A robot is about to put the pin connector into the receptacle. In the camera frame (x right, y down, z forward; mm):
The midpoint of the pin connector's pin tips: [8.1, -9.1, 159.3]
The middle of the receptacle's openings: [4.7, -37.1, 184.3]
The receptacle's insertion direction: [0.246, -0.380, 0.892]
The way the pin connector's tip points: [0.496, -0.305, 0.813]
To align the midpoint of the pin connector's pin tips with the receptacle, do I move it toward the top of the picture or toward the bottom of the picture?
up
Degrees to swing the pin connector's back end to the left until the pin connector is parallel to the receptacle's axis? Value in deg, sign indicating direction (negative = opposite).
-15
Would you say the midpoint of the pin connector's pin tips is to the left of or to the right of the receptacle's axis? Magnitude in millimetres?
11.7 mm right
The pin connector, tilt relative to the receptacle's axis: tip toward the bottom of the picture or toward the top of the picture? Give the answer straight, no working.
down
